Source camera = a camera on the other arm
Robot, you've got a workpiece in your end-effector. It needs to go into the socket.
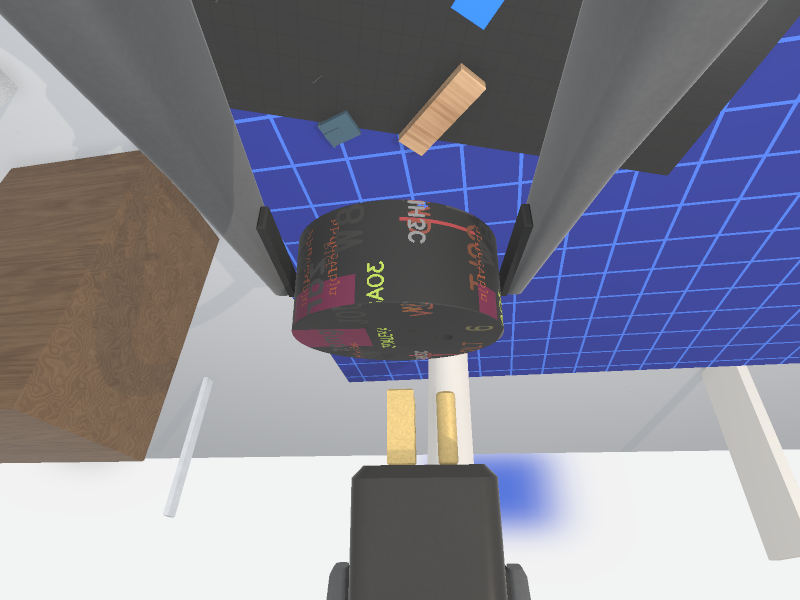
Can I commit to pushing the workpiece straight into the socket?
Yes. It's lined up and straight, so push it straight in.
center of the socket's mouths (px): [421, 338]
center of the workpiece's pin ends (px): [422, 392]
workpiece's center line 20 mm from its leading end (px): [424, 477]
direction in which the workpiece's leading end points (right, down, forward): [-0.01, -0.94, 0.35]
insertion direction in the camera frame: [0.00, -0.94, 0.34]
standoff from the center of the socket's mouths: 14.4 mm
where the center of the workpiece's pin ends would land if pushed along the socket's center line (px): [421, 337]
